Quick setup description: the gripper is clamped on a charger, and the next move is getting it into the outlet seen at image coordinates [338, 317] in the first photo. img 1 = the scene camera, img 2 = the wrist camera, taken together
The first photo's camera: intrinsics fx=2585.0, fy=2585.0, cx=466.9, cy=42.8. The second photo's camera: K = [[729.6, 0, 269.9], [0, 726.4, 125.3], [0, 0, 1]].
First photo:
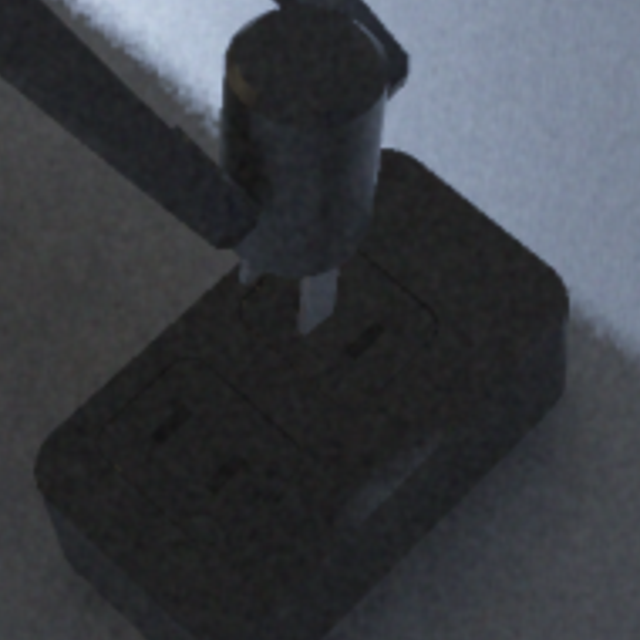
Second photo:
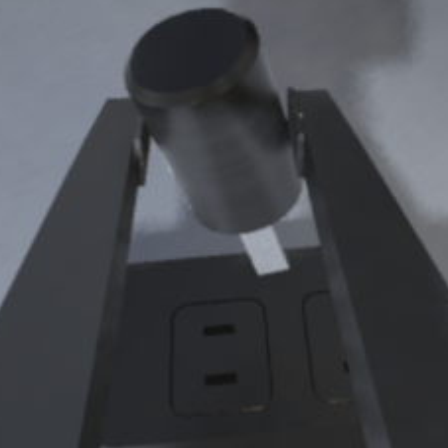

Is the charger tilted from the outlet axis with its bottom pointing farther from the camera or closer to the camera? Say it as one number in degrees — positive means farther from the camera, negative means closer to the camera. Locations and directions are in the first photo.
-8
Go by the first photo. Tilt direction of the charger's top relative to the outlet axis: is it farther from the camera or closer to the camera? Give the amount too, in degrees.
8° farther
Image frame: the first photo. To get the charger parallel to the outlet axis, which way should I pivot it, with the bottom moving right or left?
Right
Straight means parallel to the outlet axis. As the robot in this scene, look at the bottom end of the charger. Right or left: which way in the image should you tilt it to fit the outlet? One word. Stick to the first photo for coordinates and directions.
right
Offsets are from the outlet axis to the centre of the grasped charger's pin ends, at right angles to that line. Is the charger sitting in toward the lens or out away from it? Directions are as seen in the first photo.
in
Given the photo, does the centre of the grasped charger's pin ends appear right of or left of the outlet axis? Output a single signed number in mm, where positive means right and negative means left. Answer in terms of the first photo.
-8
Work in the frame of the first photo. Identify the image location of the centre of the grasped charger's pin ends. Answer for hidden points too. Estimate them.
(286, 297)
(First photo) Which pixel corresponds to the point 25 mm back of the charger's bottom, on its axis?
(295, 196)
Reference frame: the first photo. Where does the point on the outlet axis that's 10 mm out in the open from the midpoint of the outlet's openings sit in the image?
(334, 289)
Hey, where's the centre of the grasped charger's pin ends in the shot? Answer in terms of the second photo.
(271, 244)
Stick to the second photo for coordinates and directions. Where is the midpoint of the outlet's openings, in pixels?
(219, 353)
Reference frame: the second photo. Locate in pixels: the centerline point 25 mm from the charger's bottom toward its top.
(239, 169)
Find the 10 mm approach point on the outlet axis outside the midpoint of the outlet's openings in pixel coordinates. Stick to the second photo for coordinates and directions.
(215, 332)
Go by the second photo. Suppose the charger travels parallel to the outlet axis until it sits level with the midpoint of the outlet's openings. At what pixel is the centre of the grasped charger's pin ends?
(277, 327)
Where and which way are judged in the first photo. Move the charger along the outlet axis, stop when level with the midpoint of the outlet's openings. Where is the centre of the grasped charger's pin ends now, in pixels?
(301, 393)
